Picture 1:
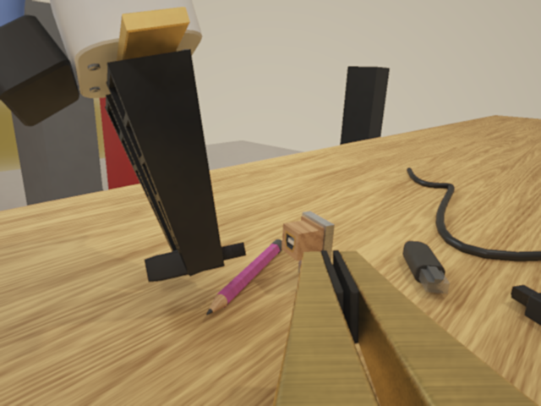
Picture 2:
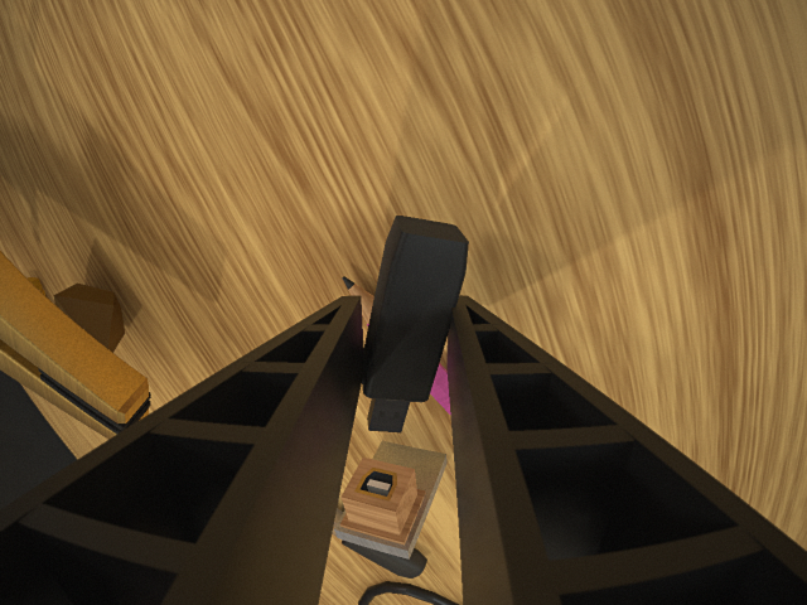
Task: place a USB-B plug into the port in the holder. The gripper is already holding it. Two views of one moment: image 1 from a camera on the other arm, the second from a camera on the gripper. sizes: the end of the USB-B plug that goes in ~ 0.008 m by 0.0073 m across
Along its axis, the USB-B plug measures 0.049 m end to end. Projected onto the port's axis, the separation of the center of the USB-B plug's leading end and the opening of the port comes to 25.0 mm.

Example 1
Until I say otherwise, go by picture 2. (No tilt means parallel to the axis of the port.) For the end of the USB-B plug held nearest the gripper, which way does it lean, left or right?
right
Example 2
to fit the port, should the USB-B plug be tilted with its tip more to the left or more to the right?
right
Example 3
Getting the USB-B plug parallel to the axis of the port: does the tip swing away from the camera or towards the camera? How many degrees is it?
away, 1°
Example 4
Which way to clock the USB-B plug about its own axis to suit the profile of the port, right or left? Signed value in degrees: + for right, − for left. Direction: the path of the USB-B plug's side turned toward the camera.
-27
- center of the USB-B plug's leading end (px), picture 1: (244, 248)
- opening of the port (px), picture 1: (289, 241)
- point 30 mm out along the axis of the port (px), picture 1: (239, 251)
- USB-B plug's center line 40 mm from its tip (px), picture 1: (167, 266)
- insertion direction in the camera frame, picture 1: [0.88, -0.12, 0.45]
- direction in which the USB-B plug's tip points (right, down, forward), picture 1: [0.96, -0.20, 0.17]
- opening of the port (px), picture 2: (378, 483)
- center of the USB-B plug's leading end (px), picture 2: (383, 422)
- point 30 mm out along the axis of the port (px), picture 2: (363, 408)
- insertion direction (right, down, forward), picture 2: [0.10, 0.86, 0.50]
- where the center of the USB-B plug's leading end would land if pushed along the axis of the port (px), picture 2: (393, 483)
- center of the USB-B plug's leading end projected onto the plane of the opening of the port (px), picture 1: (285, 241)
